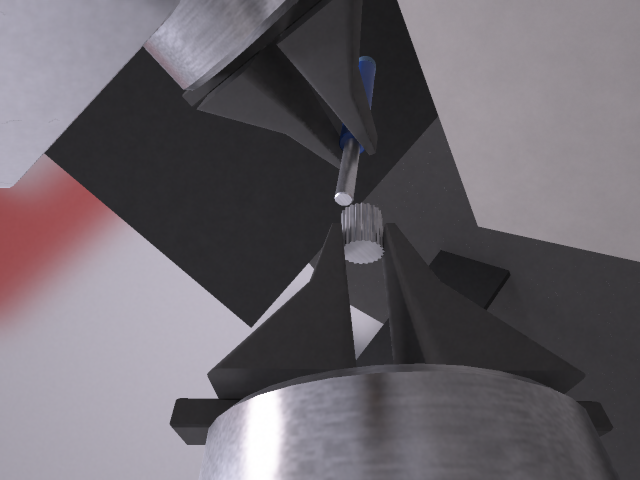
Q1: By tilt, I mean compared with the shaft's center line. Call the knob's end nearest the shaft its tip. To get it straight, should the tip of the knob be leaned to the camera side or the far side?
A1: Lean it 5.4° to the far side.
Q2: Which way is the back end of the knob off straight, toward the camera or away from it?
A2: Away from the camera, by 5.4°.
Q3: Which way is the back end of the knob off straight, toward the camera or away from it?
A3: Away from the camera, by 5.4°.
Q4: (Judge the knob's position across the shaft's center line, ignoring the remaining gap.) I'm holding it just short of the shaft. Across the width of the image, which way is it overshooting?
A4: To the right.
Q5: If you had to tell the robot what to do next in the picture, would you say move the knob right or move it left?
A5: I'd say move it left.
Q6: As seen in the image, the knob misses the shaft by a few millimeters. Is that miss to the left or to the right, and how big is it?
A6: To the right, 7.2 mm
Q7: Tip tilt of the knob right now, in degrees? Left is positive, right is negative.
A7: +5.9°
